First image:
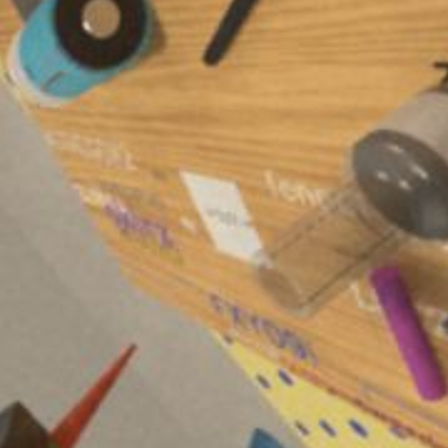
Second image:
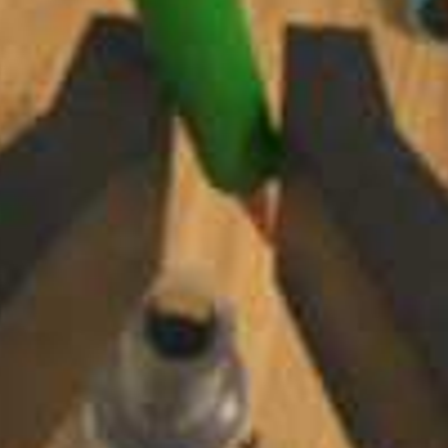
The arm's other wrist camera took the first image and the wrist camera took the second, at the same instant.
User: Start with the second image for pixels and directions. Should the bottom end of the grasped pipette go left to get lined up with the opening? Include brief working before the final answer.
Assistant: Tip at [269, 243], opening at [180, 321]
Gap along the axis ≈ 31.9 mm
Pushed straight in, it lands at [243, 324]
Its miss has a component of 61.7 px right
Scale that way ≈ 6.48 px/mm
Offset = 61.7 / 6.48 = 9.5 mm
=> yes
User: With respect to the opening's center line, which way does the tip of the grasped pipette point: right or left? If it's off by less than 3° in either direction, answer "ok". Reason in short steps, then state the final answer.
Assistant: Tip at [269, 243]
50 mm back along its center line: [209, 65]
If it were straight, that would be at [329, 55]
The difference has a component of 114.0 px left
At about 9.52 px/mm, that's 114.0 / 9.52 = 12.0 mm
Its back end leans asin(12.0 / 50) = 14° that way, so its tip points right
=> right
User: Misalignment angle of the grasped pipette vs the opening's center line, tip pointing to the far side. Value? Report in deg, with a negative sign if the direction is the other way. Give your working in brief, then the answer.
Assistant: Tip at [269, 243]
50 mm back along its center line: [209, 65]
If it were straight, that would be at [329, 55]
The difference has a component of 34.2 px to the near side
At about 8.17 px/mm, that's 34.2 / 8.17 = 4.2 mm
Its back end leans asin(4.2 / 50) = 5° that way, so its tip points to the far side
=> +5
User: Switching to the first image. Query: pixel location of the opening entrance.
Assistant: [279, 288]
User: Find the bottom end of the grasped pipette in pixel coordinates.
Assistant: [134, 345]
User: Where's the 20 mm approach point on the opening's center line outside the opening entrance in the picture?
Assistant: [205, 346]
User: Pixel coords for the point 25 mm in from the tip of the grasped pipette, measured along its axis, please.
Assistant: [60, 442]
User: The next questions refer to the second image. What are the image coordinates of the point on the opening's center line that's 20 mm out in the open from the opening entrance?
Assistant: [190, 273]
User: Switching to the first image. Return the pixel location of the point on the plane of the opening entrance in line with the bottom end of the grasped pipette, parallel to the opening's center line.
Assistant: [255, 250]
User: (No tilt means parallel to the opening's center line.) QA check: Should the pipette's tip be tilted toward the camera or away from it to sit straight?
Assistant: The tip should be tilted 5° away from the camera.
